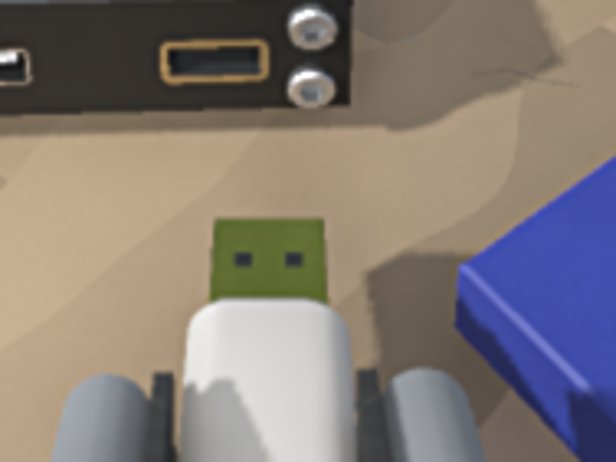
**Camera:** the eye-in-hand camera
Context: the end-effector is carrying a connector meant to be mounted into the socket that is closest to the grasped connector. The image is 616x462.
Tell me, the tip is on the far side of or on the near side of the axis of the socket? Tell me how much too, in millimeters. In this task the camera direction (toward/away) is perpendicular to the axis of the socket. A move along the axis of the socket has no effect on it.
0 mm
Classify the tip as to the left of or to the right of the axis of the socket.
right
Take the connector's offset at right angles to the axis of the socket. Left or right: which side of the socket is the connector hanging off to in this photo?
right
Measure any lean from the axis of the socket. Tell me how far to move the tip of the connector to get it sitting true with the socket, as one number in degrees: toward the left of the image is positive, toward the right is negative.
3°
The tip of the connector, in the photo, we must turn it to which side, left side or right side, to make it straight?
left
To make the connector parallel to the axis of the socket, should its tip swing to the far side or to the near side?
near side
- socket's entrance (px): (214,61)
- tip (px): (269,232)
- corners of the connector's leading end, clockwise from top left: (214,215), (324,216), (324,248), (215,247)
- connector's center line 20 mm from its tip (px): (268,409)
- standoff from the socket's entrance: 26 mm
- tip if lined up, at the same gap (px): (213,230)
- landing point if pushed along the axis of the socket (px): (260,62)
